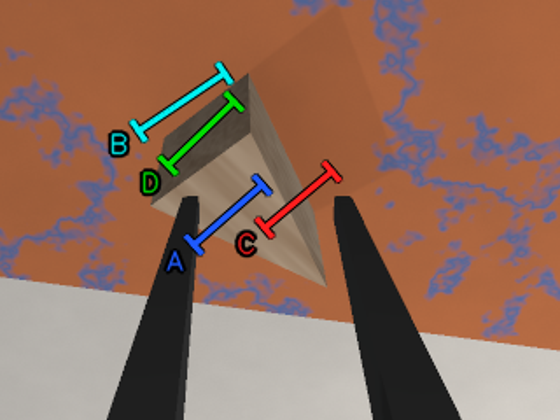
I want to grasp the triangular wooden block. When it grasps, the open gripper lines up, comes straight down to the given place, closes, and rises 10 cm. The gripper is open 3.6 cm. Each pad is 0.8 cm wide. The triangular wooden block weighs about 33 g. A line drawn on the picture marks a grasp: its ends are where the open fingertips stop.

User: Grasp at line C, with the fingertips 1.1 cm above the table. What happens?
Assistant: It's held firmly, and lifts cleanly.
